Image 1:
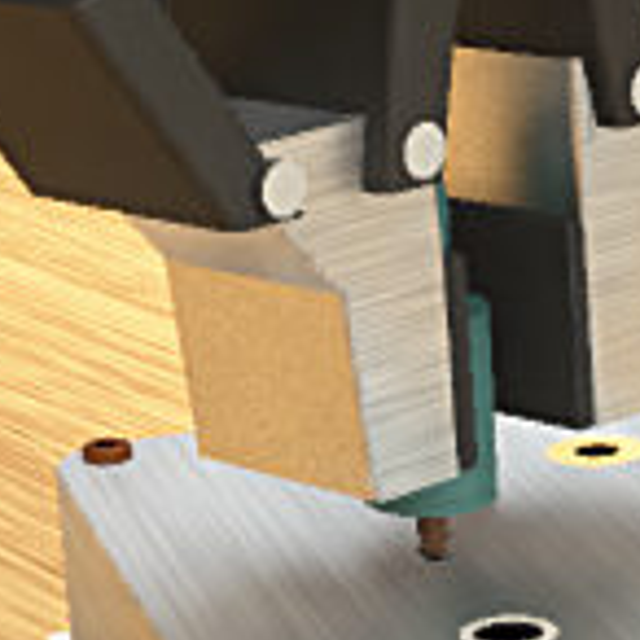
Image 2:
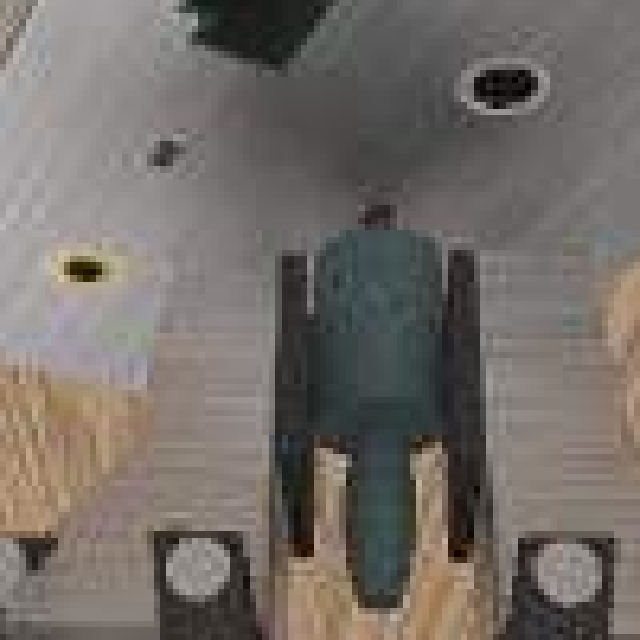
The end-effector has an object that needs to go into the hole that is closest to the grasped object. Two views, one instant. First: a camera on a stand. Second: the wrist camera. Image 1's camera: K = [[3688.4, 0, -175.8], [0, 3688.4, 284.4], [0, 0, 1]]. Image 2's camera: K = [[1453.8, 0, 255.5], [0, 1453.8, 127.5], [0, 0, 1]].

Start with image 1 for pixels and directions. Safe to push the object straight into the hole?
Yes. It's lined up and straight, so guide it straight in.

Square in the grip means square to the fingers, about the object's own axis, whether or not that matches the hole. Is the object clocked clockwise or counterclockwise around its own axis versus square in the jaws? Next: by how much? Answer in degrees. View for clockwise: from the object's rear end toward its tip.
Unclear from this view: probably between 51 degrees clockwise and 10 degrees clockwise. I'd look again from closer, or from another side.

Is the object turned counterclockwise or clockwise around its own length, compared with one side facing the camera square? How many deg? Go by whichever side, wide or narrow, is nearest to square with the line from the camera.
Unclear from this view: probably between 5 degrees clockwise and 36 degrees counterclockwise. I'd look again from closer, or from another side.

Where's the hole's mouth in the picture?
(434, 552)

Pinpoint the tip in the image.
(433, 550)

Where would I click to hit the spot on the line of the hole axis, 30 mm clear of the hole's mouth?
(411, 220)

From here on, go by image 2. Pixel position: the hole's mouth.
(377, 217)

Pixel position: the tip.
(377, 219)

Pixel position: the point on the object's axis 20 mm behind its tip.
(378, 408)

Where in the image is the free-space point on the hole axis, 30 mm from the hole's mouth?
(381, 516)

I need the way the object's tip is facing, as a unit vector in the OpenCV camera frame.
[0.05, -0.79, 0.61]

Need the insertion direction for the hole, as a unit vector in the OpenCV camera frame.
[0.04, -0.80, 0.60]

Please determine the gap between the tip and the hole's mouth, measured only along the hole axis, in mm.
0

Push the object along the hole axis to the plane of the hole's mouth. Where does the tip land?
(377, 217)

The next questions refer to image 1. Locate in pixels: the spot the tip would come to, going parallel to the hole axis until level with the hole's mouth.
(433, 552)
